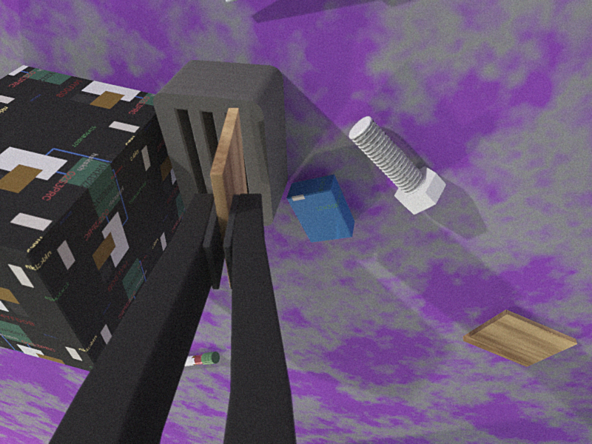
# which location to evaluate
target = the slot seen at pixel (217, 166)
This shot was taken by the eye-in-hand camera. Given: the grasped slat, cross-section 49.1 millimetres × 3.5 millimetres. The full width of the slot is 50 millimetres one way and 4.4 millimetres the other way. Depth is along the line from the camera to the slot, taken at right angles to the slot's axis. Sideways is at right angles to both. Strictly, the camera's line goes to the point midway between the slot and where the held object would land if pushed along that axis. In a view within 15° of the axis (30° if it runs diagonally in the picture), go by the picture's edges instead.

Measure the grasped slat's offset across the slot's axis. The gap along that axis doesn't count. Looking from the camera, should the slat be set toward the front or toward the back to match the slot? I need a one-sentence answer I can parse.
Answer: It should be set toward the back.
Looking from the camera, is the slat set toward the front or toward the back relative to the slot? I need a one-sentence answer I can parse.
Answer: It is set toward the front.
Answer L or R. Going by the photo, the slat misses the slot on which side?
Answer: R
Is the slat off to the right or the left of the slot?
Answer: It's off to the right.
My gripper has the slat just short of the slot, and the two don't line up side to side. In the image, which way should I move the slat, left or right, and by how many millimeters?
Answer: Left, 7.9 mm
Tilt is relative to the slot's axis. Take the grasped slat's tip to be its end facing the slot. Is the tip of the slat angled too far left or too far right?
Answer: Too far left
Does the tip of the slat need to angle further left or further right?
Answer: Further right
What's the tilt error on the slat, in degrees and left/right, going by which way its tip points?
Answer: 9.1° left
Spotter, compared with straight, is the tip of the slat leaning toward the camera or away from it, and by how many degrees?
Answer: Away from the camera, 9.4°
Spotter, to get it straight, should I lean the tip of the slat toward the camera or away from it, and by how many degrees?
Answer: Toward the camera, 9.4°
